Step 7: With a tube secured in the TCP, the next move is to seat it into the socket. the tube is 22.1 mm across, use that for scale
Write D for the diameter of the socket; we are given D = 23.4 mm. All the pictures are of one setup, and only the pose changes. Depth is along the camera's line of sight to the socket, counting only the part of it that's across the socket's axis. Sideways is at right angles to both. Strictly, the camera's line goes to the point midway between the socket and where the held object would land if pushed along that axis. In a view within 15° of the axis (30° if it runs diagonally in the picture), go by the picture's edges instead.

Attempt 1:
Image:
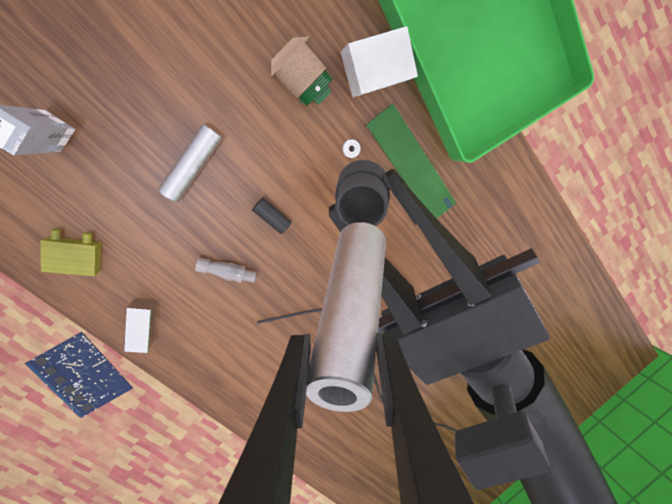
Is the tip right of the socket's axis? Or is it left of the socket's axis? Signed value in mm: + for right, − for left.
1.0
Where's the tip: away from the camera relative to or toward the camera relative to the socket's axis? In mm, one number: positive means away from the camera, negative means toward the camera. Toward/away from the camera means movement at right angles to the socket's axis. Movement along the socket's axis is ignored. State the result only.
5.0
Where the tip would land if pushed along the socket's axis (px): [363, 216]

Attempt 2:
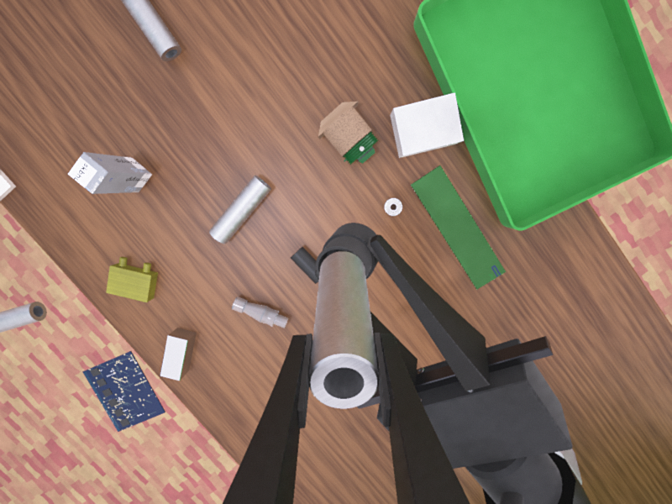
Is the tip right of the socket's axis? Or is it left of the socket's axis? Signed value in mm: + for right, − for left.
1.3
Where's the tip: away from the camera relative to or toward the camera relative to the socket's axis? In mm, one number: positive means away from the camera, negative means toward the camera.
-2.6
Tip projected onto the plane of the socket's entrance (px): [344, 268]
